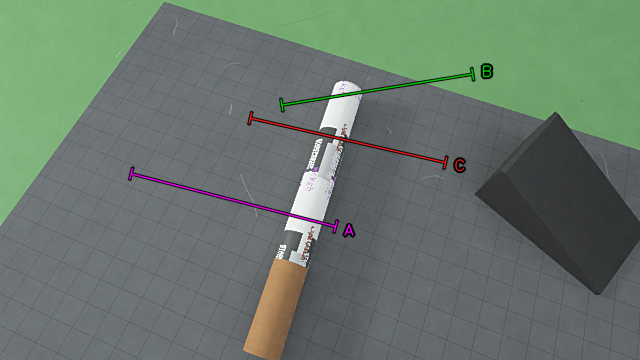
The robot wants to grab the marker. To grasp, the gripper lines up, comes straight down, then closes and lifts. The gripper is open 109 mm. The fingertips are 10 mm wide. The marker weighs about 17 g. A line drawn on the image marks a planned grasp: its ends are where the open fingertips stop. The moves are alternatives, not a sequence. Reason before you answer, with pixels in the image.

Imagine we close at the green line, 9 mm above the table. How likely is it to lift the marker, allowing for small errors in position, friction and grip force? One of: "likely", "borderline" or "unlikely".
Open fingertips: [281, 105] and [472, 74]
Way in: clear.
The fingers overlap it by 7 mm from their tips.
They only catch its edge, so the first finger pushes it aside.
Answer: unlikely

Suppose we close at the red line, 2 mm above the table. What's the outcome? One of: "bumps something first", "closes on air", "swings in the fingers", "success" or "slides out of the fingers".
Open fingertips: [250, 118] and [445, 162]
Way in: clear.
The fingers overlap it by 14 mm from their tips.
Width at the pads: 16 mm
Once gripped, the pads press on it about 5° from head-on.
Weight: about 17 g
Center of mass: [310, 205], 43 mm horizontally from the middle of where it's gripped
The pads can hold that.
Answer: success
